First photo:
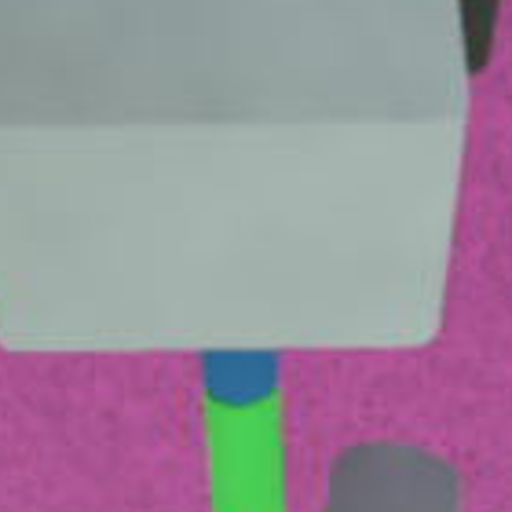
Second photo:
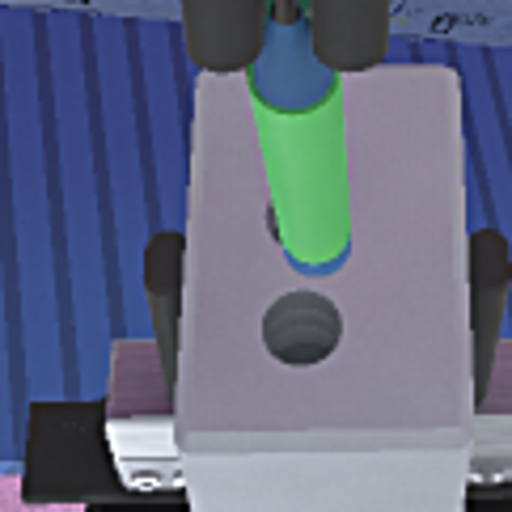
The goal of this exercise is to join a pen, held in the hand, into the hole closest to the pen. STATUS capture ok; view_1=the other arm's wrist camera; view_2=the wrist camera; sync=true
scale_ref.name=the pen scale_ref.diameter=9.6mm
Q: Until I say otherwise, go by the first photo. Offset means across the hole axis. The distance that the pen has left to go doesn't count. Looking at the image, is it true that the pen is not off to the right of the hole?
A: Yes

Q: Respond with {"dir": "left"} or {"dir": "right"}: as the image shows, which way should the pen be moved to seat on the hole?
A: {"dir": "right"}

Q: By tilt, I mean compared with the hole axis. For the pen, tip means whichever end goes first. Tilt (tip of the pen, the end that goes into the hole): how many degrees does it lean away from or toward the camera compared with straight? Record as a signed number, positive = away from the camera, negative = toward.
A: 11°

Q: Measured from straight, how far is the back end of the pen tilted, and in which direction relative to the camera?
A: 11°, toward the camera

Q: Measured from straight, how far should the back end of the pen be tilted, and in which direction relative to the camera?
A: 11°, away from the camera

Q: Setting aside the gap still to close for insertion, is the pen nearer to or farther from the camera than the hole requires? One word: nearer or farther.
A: farther

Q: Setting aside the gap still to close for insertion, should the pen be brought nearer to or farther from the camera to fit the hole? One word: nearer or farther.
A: nearer

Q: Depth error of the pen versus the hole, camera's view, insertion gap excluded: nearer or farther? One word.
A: farther
